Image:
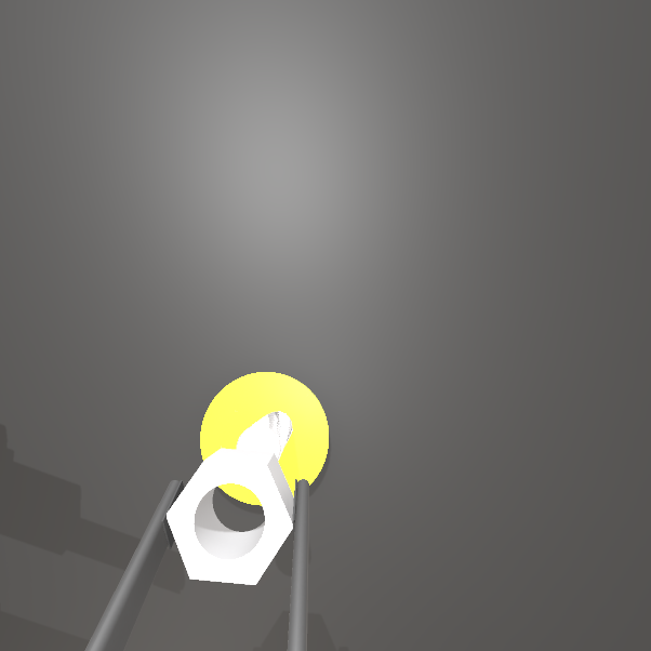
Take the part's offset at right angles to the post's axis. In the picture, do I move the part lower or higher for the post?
Move it higher in the picture.

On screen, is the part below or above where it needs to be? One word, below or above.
below

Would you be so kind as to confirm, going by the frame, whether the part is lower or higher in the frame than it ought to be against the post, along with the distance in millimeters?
Lower, 13.3 mm
